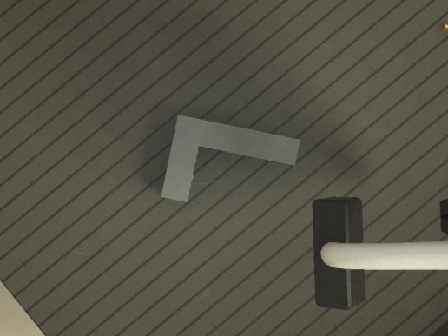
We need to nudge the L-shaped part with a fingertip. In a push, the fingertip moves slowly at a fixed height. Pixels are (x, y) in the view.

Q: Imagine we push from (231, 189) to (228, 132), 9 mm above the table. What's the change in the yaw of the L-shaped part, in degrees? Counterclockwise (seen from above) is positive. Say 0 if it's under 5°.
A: 19
